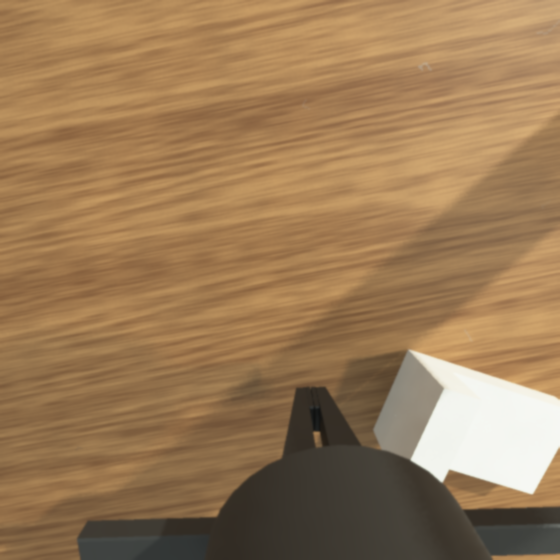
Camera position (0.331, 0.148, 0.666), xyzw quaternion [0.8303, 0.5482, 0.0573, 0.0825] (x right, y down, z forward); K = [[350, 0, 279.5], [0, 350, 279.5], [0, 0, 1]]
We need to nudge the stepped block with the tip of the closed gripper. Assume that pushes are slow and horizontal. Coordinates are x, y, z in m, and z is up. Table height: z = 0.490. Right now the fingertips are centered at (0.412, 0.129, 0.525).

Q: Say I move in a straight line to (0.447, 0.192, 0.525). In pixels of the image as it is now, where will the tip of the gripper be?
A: (473, 412)

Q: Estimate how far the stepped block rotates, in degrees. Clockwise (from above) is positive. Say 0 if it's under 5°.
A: 18
